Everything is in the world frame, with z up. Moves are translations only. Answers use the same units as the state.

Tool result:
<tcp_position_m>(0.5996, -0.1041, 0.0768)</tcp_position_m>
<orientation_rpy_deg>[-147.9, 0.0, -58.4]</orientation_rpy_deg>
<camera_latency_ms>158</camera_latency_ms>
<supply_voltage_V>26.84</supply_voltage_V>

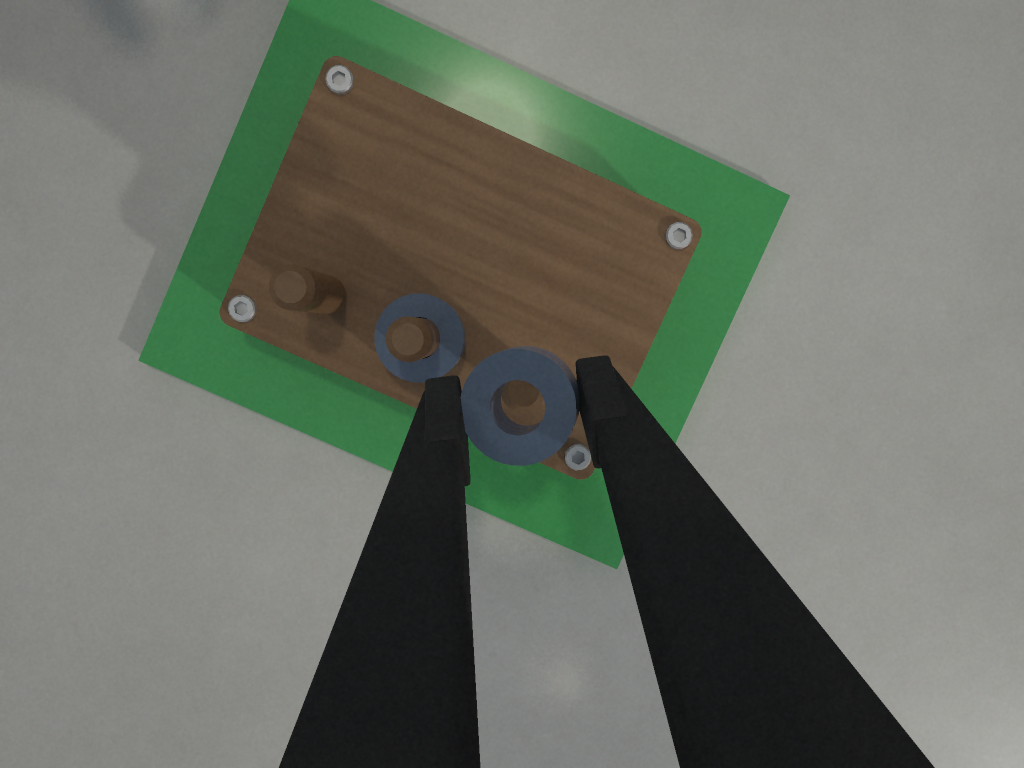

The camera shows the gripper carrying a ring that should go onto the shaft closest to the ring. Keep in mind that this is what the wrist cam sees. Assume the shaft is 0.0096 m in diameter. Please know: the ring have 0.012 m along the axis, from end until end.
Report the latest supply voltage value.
26.84 V
